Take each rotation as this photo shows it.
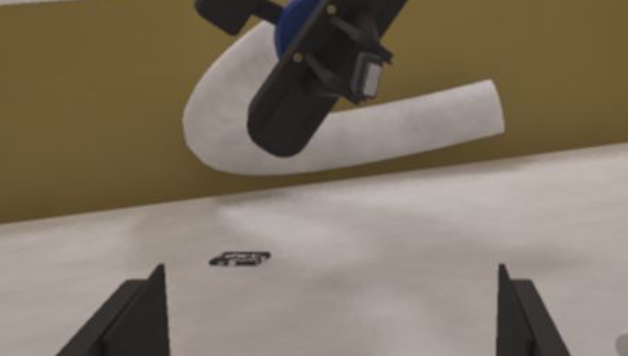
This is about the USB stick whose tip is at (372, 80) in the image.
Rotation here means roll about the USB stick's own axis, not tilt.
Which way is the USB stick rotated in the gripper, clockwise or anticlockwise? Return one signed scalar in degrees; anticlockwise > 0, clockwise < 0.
22
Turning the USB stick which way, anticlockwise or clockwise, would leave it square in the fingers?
clockwise
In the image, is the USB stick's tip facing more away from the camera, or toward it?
toward
